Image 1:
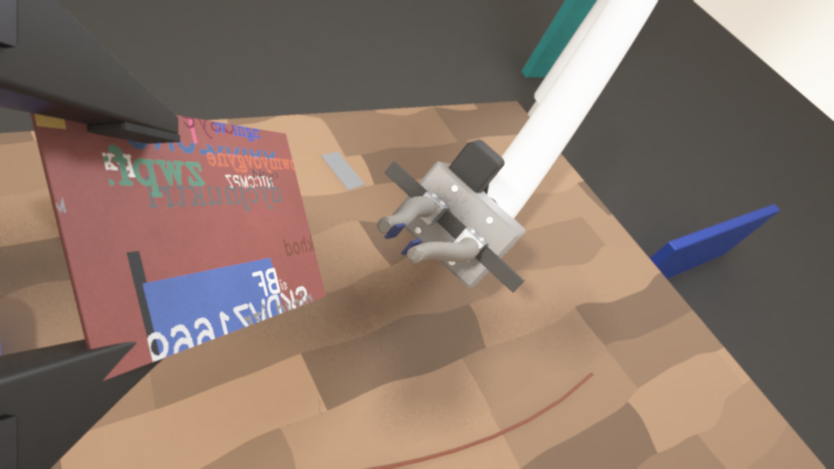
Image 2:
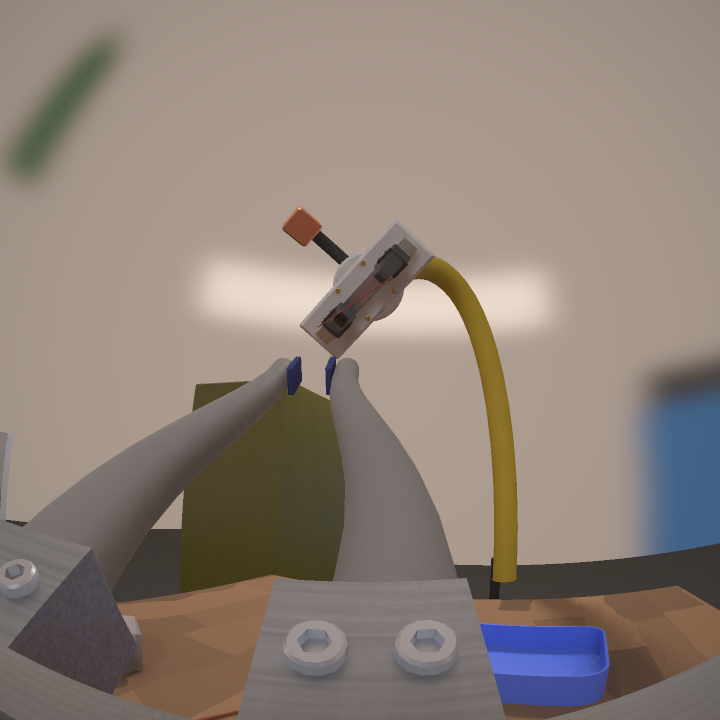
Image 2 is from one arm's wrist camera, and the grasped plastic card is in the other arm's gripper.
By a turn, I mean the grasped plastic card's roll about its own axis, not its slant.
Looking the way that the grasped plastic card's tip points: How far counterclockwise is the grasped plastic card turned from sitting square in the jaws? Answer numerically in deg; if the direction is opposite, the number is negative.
13.4
